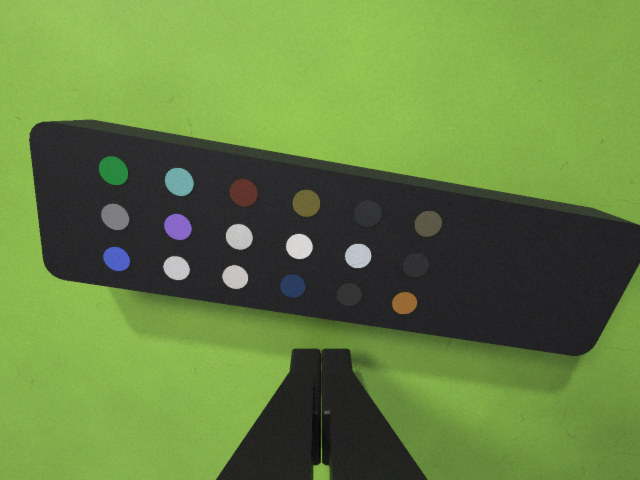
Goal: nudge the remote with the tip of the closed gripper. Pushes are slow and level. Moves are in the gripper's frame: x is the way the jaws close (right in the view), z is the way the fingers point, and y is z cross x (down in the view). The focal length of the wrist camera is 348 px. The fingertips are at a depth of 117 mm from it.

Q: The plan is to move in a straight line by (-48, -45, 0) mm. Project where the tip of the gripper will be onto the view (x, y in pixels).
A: (155, 248)

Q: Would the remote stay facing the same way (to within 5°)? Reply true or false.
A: false
